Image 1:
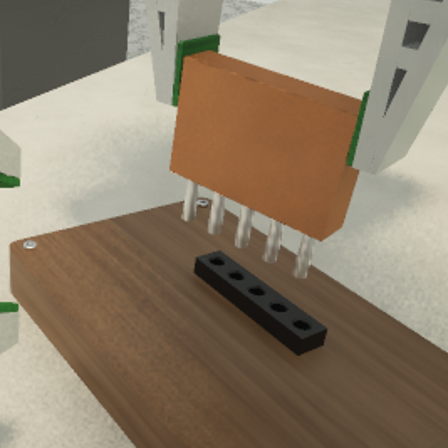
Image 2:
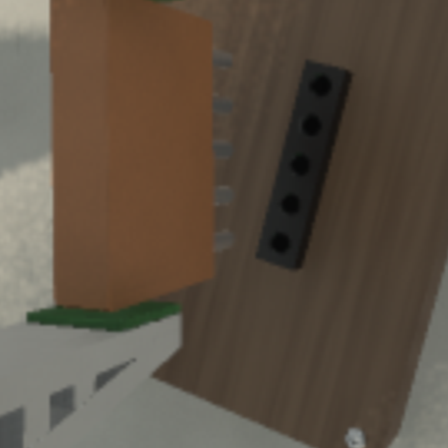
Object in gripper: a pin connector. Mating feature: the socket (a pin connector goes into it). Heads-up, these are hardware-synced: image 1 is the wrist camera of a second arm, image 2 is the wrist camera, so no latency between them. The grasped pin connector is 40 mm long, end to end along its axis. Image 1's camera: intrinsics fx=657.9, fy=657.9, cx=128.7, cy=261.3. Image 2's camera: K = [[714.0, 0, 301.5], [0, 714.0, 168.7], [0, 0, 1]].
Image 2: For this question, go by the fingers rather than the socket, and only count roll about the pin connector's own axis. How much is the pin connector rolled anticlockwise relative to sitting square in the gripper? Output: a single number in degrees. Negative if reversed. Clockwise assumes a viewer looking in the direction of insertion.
0

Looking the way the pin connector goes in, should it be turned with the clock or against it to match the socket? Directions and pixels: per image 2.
With it

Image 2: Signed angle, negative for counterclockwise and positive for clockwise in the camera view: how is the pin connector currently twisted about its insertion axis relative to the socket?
-15°

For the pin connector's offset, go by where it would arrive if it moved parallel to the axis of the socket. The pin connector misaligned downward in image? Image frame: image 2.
No

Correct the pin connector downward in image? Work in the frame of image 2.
Yes

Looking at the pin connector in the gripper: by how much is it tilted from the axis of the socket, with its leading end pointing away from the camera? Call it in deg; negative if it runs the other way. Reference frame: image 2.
0

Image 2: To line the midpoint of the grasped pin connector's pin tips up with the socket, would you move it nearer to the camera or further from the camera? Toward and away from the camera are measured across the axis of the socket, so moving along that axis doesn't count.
Nearer
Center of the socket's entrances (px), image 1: x=257, y=290
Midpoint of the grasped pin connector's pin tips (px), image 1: x=240, y=244
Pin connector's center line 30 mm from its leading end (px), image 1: x=266, y=125
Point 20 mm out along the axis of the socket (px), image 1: x=270, y=221
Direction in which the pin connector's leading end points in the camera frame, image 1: [-0.09, 0.83, 0.55]
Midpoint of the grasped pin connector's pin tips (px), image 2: x=225, y=150
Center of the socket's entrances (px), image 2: x=299, y=165
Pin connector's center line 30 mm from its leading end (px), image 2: x=125, y=149
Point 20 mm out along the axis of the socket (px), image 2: x=256, y=162
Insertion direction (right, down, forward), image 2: [0.36, 0.02, 0.93]
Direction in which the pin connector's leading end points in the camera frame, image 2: [0.37, -0.02, 0.93]
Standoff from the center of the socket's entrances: 15.5 mm
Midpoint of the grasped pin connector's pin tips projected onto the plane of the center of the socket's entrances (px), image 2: x=261, y=154
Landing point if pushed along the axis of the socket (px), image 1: x=231, y=298

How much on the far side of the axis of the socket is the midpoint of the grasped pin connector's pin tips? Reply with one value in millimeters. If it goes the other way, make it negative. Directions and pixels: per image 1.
-6.0

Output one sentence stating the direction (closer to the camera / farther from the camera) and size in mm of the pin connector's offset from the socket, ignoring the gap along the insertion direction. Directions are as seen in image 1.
The pin connector is 6.0 mm closer to the camera.
